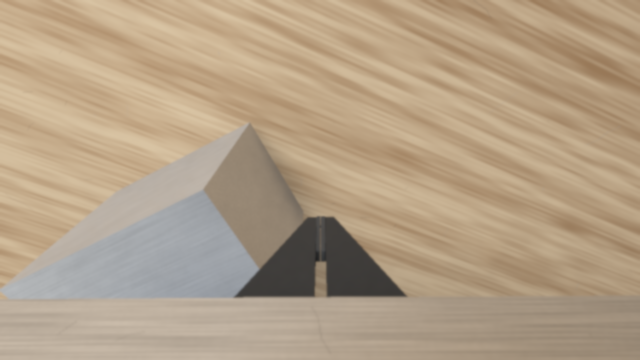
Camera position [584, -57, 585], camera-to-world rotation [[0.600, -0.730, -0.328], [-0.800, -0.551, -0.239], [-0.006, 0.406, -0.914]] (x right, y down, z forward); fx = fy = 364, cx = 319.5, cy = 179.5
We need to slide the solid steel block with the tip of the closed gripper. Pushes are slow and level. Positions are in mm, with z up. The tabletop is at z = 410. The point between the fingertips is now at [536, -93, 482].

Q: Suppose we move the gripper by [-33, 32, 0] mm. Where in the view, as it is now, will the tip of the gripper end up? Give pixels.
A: [185, 240]

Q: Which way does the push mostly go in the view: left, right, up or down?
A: left

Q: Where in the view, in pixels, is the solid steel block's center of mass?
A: [186, 241]

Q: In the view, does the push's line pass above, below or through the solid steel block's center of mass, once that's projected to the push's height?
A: Above it

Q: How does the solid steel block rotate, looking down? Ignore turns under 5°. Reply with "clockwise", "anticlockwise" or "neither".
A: anticlockwise
